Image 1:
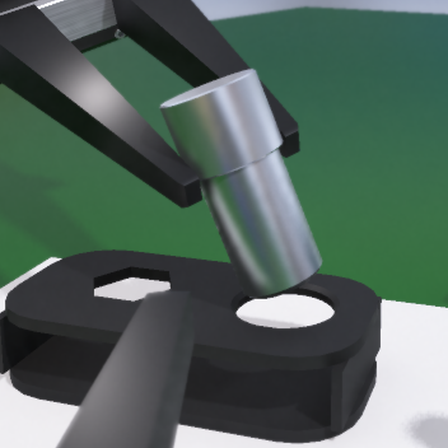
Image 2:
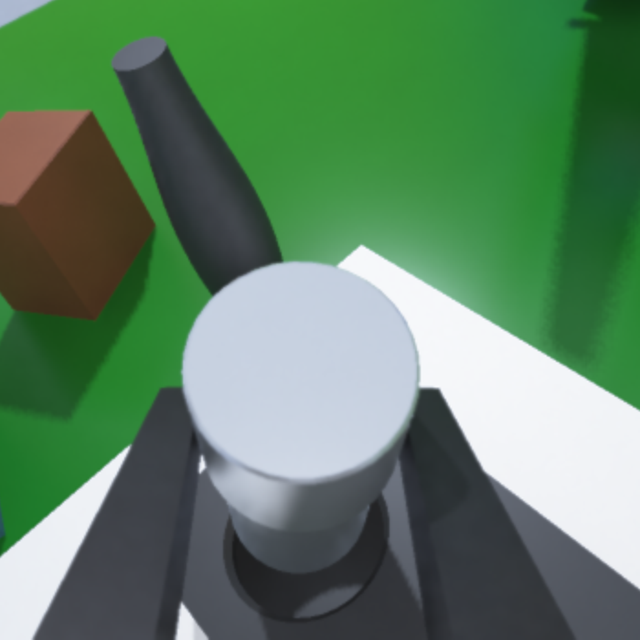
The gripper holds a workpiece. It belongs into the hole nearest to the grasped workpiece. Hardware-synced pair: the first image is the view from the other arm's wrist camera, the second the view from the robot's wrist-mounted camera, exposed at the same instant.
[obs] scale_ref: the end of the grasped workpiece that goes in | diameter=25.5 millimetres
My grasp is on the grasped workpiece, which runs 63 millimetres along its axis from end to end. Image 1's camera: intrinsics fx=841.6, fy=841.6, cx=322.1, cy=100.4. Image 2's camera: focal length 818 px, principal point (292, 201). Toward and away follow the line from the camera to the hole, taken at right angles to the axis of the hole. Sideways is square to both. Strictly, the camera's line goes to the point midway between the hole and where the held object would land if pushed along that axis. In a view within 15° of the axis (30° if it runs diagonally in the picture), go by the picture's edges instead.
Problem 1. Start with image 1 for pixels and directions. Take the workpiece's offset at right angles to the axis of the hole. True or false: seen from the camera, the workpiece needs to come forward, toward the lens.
False
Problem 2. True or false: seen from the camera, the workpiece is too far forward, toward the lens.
True
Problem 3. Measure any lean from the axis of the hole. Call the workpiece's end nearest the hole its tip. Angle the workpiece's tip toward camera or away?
away
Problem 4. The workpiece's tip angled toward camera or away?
toward
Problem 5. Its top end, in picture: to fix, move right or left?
right
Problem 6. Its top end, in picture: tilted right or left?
left
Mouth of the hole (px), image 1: (285, 303)
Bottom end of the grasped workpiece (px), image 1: (284, 280)
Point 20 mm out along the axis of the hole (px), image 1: (285, 240)
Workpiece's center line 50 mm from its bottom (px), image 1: (223, 127)
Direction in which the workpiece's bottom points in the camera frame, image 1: [0.35, 0.92, 0.14]
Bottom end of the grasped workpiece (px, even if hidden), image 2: (298, 501)
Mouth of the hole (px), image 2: (304, 531)
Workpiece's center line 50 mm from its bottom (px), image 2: (300, 400)
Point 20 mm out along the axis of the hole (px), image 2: (273, 478)
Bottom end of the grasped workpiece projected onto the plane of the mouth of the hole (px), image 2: (310, 522)
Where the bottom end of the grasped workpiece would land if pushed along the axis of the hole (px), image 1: (284, 306)
